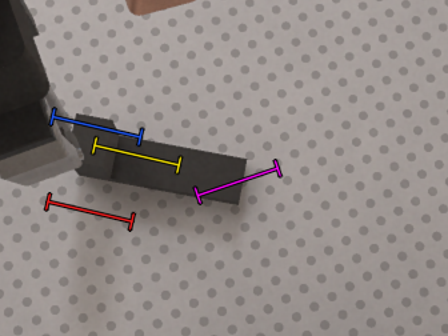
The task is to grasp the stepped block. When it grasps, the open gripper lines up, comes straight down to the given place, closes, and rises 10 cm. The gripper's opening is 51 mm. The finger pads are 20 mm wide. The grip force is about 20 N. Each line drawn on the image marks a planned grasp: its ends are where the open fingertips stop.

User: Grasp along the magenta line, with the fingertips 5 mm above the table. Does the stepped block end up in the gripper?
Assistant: No
